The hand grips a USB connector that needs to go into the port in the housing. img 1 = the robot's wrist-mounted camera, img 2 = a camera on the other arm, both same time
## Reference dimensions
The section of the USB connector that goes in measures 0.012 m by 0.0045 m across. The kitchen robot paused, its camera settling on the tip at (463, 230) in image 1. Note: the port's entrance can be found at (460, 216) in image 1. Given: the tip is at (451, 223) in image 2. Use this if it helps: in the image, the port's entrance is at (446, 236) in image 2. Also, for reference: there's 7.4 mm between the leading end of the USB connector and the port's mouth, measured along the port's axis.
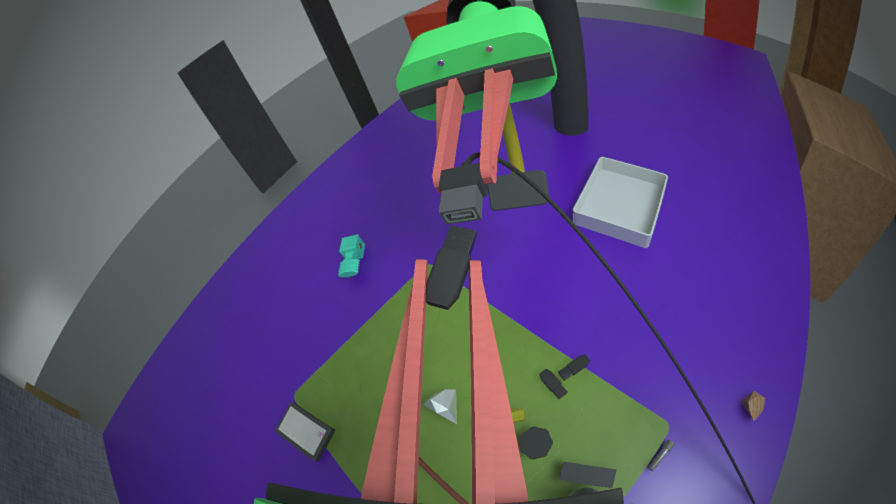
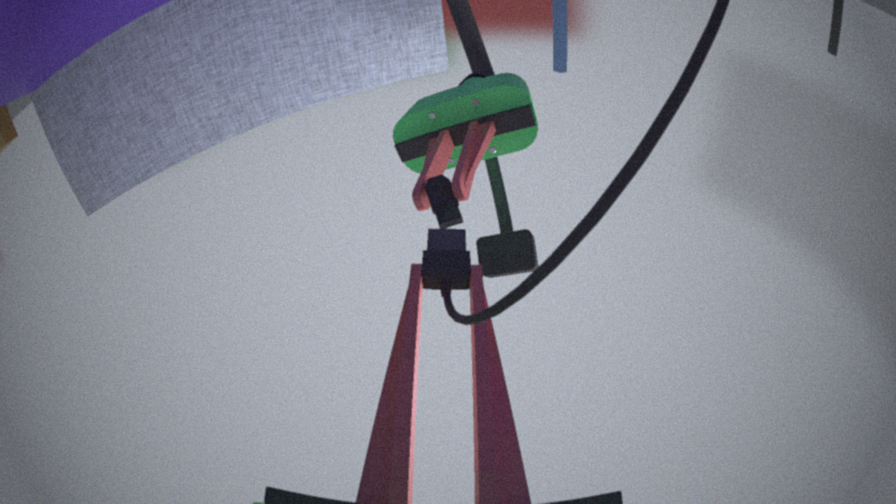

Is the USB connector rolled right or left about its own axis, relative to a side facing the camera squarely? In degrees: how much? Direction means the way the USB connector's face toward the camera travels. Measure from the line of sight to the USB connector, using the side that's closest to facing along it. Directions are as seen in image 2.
Right, 2°

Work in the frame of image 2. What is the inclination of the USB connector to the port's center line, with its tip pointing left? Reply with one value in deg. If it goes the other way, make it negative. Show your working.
Tip at (451, 223)
30 mm back along its center line: (438, 185)
If it were straight, that would be at (451, 185)
The difference has a component of 13.1 px left
At about 1.85 px/mm, that's 13.1 / 1.85 = 7.1 mm
Its rear end leans asin(7.1 / 30) = 14° that way, so its tip points right
Final answer: -14

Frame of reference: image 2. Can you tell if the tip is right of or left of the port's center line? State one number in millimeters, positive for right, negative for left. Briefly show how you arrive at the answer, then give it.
Tip at (451, 223), port at (446, 236)
Gap along the axis ≈ 7.4 mm
Pushed straight in, it lands at (451, 234)
Its miss has a component of 4.5 px right
Scale that way ≈ 2.16 px/mm
Offset = 4.5 / 2.16 = 2.1 mm
Final answer: 2.1

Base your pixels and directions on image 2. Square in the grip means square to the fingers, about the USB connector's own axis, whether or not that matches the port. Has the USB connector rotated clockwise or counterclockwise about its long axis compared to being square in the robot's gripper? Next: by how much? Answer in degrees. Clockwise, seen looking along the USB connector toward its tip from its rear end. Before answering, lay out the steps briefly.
Across its tip, its midline runs from (439, 227) to (463, 219)
Square in the fingers, that would run from (440, 229) to (462, 218)
So it's rolled about 12° counterclockwise
Final answer: Counterclockwise, 12°

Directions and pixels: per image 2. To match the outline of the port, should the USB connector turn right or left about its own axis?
Right

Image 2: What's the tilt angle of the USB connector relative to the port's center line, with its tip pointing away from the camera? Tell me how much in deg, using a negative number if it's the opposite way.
1
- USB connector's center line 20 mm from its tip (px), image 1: (449, 270)
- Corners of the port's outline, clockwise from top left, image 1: (445, 214), (471, 210), (475, 217), (449, 221)
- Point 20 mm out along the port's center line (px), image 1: (456, 254)
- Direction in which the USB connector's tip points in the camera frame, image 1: [0.32, -0.86, 0.40]
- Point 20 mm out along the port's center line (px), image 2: (447, 207)
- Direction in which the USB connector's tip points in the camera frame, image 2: [0.23, 0.73, -0.64]
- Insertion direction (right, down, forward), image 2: [-0.01, 0.74, -0.67]
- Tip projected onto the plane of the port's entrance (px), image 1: (465, 216)

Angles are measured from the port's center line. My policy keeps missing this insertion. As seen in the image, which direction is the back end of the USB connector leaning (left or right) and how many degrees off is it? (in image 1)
Left, 12 degrees

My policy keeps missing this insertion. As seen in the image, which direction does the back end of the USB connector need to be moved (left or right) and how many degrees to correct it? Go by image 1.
Right, 12 degrees
